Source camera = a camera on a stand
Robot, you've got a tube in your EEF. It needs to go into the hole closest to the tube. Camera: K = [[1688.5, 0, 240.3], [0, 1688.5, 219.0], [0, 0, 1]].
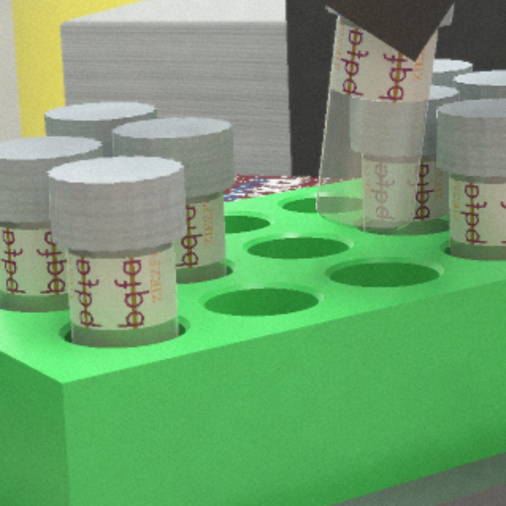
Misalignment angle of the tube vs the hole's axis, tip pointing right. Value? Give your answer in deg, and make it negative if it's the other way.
-8

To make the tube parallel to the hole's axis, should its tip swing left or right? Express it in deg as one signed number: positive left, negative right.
-8
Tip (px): [363, 217]
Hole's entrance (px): [384, 271]
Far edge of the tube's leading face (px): [363, 206]
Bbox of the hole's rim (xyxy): [329, 257, 439, 286]
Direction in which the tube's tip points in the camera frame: [-0.10, 0.96, 0.28]
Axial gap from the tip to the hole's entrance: 11 mm
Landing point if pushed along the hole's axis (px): [364, 272]
